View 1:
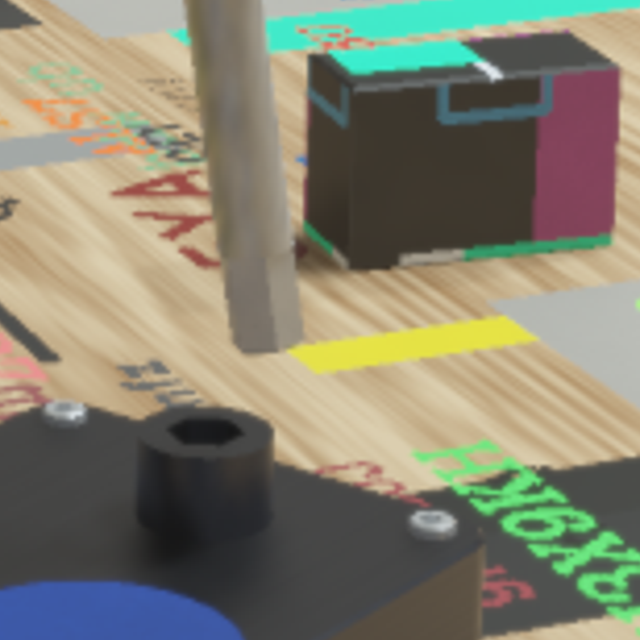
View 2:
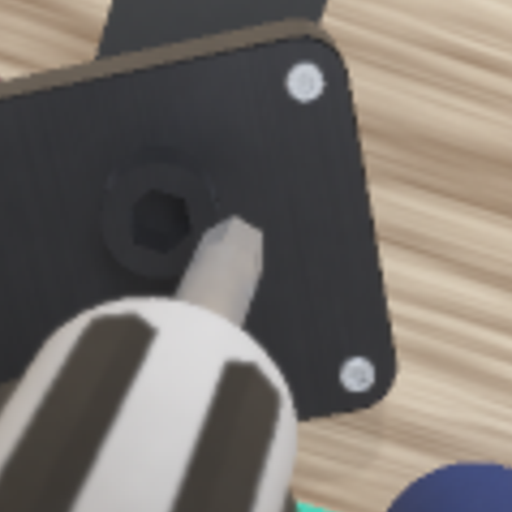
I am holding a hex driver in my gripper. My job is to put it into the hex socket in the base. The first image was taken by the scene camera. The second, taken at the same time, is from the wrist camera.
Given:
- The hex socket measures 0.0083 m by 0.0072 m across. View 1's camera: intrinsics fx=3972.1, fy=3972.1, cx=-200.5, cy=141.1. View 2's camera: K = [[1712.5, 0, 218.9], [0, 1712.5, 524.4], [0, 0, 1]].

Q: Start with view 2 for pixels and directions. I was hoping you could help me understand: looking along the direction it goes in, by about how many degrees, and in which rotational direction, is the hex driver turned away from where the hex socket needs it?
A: 10° clockwise
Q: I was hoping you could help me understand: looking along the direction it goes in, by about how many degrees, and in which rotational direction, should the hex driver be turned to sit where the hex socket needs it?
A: 10° counterclockwise
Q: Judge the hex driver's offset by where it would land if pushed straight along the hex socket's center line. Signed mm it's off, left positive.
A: -8.7 mm
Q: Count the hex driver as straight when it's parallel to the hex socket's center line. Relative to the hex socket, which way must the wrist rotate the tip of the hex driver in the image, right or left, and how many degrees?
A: Left, 10 degrees
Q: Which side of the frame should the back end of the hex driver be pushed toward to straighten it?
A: Right
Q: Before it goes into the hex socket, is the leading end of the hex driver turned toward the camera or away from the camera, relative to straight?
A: toward
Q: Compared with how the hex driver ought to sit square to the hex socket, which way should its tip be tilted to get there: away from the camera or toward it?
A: Away from the camera
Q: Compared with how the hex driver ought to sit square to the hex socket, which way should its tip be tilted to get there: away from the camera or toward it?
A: Away from the camera
